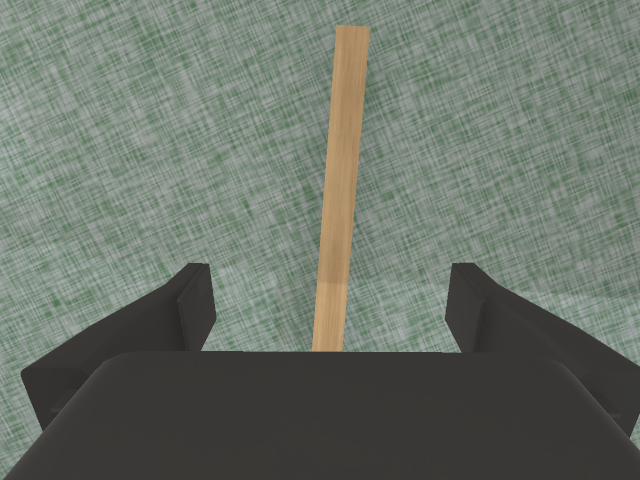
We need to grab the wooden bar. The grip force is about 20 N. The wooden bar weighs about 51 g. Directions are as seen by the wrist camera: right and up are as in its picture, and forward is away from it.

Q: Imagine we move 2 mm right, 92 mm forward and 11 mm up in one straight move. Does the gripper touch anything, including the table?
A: No.

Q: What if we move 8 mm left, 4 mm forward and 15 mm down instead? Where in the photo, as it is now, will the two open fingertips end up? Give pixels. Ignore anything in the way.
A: (194, 329) and (421, 330)

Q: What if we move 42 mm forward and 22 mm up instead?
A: (239, 233) and (416, 232)

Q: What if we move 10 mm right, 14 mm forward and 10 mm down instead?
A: (249, 311) and (460, 311)

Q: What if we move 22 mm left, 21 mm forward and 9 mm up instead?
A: (174, 263) and (375, 262)
